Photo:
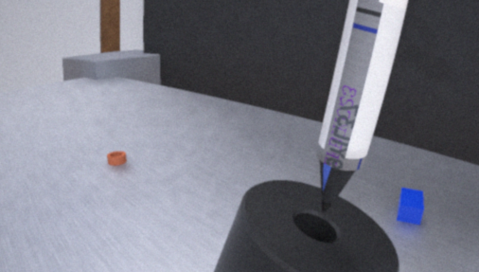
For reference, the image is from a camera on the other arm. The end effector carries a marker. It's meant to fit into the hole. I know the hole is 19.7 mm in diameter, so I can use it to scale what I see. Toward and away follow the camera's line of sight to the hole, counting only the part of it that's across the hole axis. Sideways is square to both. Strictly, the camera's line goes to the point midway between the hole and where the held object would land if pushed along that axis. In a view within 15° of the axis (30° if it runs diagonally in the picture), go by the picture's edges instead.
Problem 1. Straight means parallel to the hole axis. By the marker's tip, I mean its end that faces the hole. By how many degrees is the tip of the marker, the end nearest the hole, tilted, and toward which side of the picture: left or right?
9° to the right
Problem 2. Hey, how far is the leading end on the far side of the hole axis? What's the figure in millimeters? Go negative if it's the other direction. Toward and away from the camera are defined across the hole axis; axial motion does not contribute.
0
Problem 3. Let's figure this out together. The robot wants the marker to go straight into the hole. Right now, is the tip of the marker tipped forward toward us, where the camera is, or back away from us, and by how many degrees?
Back away from us, 9 degrees.
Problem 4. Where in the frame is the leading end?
(324, 211)
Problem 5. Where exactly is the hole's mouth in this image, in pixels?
(317, 225)
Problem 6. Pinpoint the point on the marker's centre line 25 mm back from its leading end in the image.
(339, 157)
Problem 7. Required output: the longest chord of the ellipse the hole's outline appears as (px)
47
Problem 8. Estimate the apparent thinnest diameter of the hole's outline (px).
23
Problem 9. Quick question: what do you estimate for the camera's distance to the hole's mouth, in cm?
14.1 cm
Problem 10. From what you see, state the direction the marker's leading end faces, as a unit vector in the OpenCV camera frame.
[-0.16, 0.87, 0.46]
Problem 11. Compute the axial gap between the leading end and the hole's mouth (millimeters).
7
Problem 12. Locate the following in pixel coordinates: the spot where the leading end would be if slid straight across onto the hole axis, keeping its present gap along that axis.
(324, 211)
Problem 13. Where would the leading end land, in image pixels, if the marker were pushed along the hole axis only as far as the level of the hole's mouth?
(316, 225)
